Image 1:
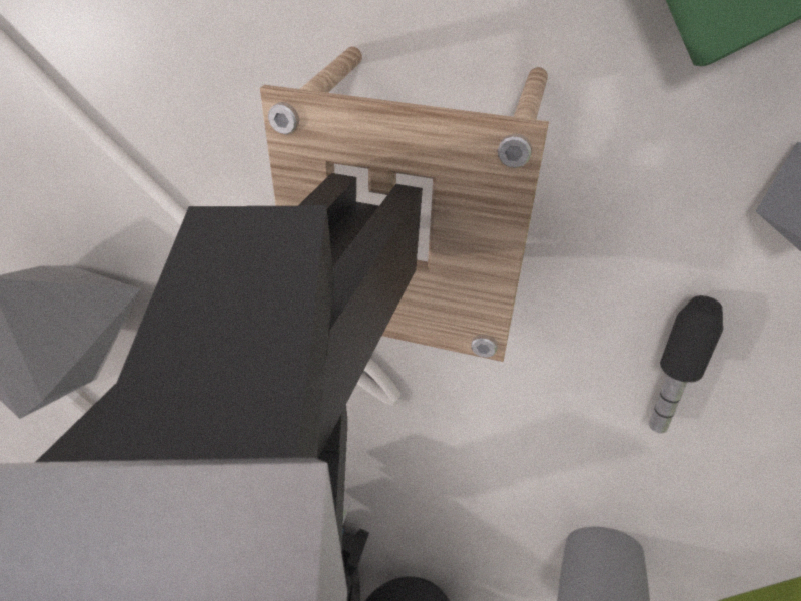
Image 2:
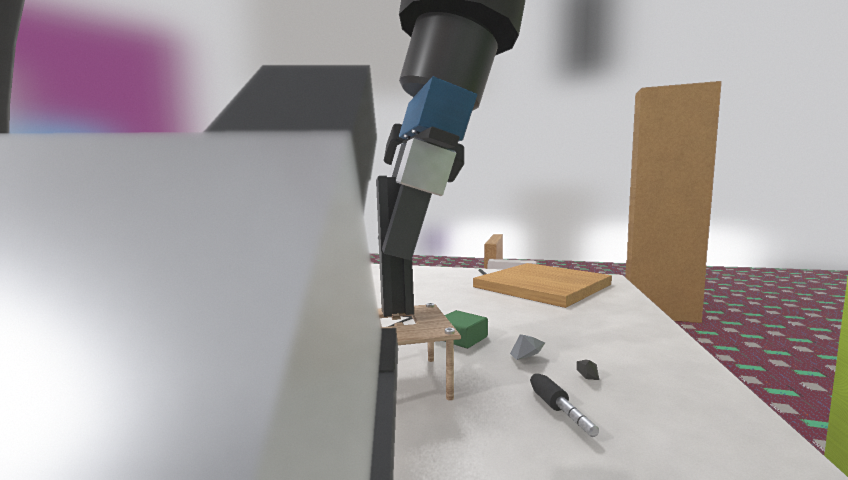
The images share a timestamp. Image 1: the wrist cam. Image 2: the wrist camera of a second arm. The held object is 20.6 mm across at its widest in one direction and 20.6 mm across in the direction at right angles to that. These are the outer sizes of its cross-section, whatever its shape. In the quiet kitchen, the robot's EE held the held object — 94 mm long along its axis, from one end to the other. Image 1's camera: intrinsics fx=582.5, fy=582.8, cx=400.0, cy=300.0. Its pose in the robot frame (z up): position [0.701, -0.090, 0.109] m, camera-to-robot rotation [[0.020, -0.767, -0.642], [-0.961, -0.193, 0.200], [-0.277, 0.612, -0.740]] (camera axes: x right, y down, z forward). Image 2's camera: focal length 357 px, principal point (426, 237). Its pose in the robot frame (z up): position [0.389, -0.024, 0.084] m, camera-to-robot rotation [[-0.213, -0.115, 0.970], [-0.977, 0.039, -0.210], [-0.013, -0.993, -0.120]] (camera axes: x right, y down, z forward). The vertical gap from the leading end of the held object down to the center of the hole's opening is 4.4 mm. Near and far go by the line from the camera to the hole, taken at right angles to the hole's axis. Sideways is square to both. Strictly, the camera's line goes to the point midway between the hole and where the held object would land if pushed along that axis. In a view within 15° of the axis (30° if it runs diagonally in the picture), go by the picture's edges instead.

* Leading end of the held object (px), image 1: (375, 223)
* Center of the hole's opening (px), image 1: (380, 218)
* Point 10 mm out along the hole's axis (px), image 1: (366, 241)
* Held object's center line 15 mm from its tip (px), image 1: (352, 254)
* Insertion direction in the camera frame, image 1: [0.28, -0.61, 0.74]
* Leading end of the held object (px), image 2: (397, 312)
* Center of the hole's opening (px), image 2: (397, 318)
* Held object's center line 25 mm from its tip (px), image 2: (396, 276)
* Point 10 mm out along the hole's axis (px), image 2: (397, 305)
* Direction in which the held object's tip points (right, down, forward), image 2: [0.04, 1.00, 0.03]
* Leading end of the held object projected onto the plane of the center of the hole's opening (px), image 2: (397, 318)
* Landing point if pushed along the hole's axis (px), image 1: (380, 213)
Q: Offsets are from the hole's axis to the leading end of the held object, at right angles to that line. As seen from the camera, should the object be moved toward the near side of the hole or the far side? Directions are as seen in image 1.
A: far
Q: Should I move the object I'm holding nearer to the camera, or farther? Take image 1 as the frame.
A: I should move it farther.
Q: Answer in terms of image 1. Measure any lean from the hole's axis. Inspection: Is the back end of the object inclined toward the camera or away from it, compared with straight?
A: The back end is inclined 5° toward the camera.
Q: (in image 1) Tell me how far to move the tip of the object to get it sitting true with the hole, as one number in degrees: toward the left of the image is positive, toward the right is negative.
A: 3°
